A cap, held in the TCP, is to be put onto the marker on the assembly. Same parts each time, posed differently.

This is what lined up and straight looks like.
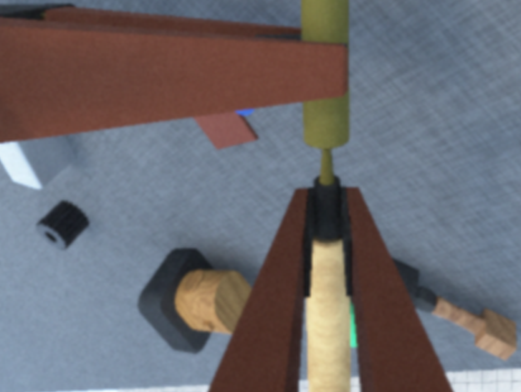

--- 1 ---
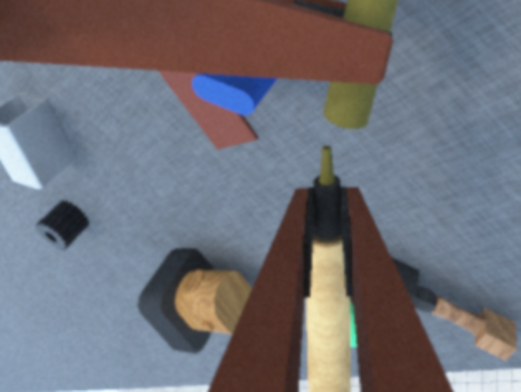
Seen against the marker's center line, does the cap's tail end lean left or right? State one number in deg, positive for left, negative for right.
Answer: -12
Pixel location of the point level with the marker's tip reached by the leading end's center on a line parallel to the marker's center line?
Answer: [345, 146]

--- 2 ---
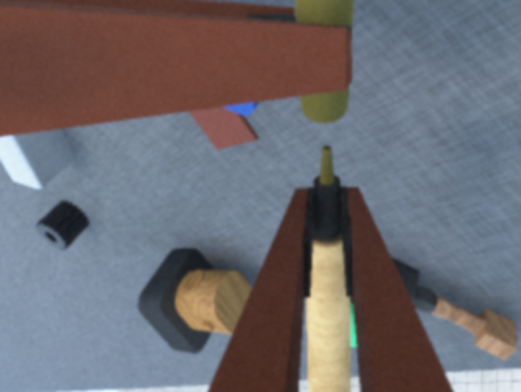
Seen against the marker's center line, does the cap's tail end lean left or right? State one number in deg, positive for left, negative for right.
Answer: -1
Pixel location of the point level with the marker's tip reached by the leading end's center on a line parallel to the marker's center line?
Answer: [325, 150]

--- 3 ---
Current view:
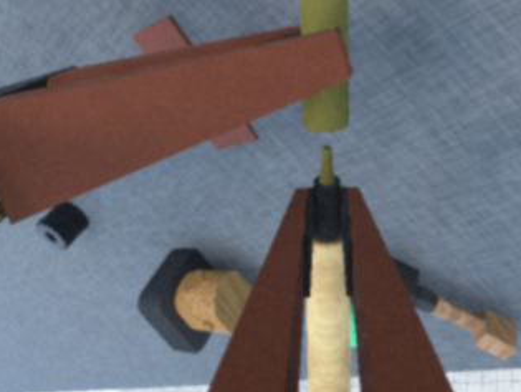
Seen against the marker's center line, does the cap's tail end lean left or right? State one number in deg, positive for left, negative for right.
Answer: 0
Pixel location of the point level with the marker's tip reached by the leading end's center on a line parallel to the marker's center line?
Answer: [325, 147]

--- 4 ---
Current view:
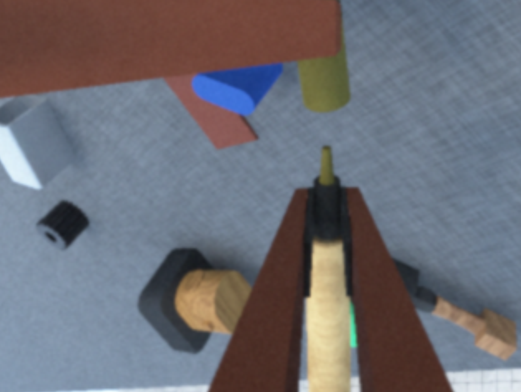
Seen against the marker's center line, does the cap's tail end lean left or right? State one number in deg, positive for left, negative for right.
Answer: +6
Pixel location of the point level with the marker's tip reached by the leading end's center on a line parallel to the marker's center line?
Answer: [327, 151]

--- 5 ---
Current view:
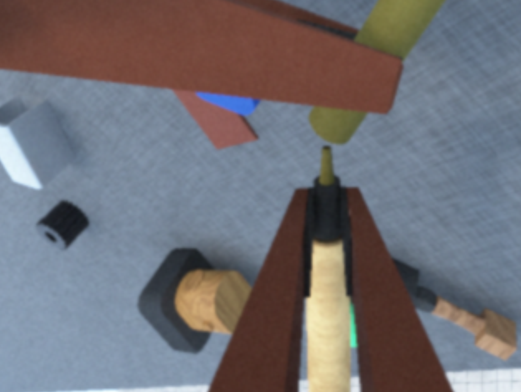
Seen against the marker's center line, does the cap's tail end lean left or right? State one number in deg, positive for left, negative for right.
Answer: -27
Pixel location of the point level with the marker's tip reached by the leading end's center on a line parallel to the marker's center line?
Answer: [330, 153]
